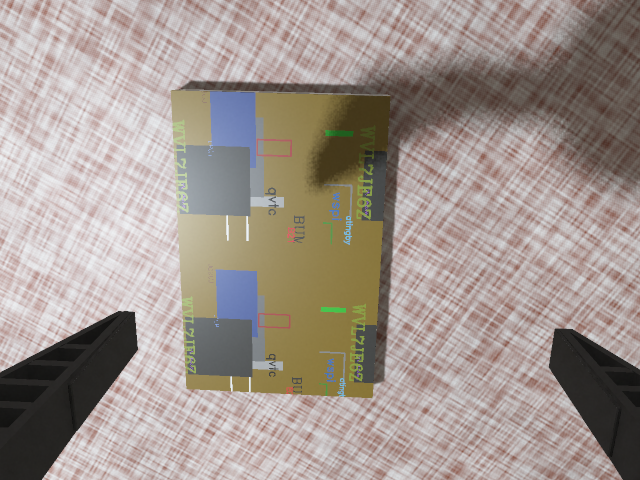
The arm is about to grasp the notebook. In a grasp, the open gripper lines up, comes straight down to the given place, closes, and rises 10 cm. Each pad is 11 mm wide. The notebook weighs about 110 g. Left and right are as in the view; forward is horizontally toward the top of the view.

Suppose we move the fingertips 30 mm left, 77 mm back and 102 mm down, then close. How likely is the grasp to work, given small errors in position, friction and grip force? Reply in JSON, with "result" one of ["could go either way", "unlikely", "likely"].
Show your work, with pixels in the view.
Open fingertips: (167, 379) and (395, 389)
Their height above the table: 4 mm
Way in: clear.
The fingers overlap it by 8 mm from their tips.
Width at the pads: 87 mm
Once gripped, the pads press on it head-on.
Weight: about 110 g
Center of mass: (280, 251), 67 mm horizontally from the middle of where it's gripped
The pads can hold that.
Answer: {"result": "likely"}

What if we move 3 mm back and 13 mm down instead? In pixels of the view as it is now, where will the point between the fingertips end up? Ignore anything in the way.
(341, 325)

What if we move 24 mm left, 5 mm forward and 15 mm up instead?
(238, 346)

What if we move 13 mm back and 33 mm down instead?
(341, 327)

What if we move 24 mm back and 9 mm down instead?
(340, 399)
